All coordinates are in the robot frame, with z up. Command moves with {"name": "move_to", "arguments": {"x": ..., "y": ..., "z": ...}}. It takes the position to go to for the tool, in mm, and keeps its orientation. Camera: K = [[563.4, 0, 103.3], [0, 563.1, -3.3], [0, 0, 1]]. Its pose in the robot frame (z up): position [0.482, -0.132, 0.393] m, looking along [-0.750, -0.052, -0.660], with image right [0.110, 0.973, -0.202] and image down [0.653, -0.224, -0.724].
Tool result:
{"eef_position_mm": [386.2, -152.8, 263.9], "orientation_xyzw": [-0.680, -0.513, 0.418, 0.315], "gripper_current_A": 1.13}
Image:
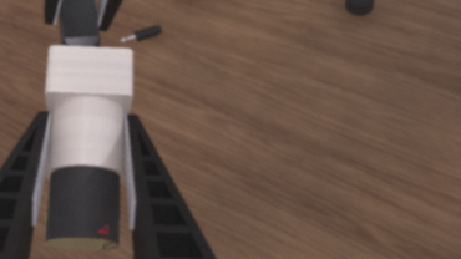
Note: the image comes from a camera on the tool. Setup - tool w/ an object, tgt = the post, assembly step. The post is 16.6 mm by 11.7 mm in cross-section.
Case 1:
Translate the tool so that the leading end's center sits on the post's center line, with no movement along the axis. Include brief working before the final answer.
Now at [386.2, -152.8, 263.9]
Move by [-0.2, -2.8, -4.5]
x: 386.2 - 0.2 = 386.0
y: -152.8 - 2.8 = -155.6
z: 263.9 - 4.5 = 259.4
So: {"name": "move_to", "arguments": {"x": 386.0, "y": -155.6, "z": 259.4}}

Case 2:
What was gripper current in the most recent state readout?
1.13 A
